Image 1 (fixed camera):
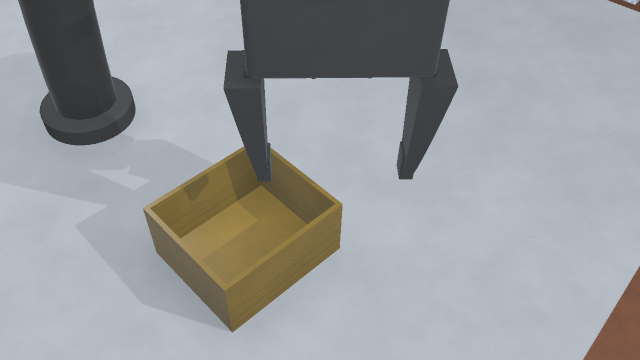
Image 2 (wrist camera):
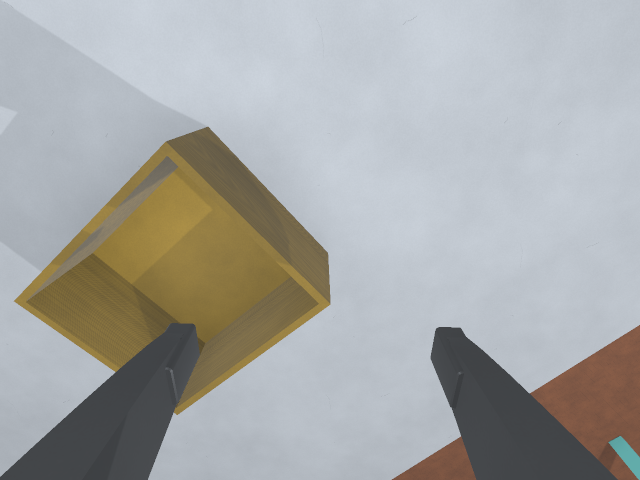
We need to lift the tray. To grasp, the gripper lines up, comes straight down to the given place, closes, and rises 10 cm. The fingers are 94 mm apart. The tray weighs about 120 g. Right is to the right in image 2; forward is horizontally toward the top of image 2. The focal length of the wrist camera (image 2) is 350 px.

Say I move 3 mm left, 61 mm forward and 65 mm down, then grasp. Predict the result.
A finger hits the tray on the way in.

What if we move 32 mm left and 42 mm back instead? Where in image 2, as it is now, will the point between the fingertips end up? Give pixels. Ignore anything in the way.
(245, 417)

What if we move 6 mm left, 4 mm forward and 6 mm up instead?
(299, 345)

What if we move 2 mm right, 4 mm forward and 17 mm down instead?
(320, 308)

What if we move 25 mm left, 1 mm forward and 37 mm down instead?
(266, 289)

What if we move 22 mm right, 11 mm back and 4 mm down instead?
(367, 356)

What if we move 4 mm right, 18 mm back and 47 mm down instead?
(323, 310)

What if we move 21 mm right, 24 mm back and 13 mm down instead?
(360, 364)
